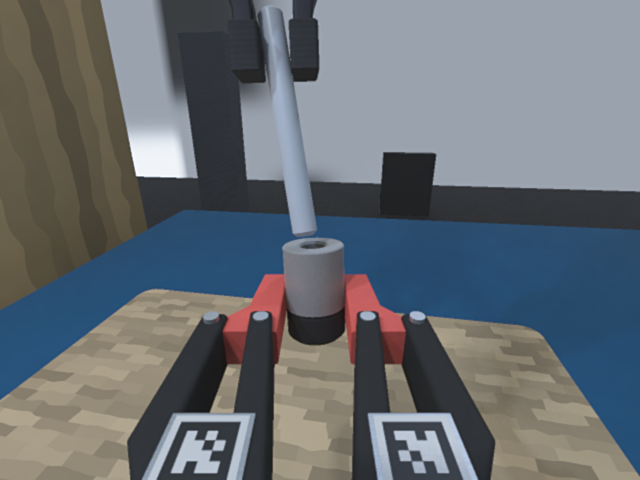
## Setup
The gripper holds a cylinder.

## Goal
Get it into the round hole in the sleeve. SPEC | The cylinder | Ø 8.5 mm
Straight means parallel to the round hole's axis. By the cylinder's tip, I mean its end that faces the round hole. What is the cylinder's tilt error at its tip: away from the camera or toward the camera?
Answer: The tip is off by 10° toward the camera.
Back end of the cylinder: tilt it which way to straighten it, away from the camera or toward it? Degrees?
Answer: Toward the camera, 10°
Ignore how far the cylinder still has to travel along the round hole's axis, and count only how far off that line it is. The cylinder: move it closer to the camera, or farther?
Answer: Farther
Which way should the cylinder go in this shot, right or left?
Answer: It should go right.
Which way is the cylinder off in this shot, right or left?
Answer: It's off to the left.
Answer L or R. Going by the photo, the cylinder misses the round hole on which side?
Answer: L
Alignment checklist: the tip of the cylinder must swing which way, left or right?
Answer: left
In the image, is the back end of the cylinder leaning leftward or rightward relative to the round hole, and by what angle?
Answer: Leftward, 6°
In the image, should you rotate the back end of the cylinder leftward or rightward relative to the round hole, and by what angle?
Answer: Rightward, 6°
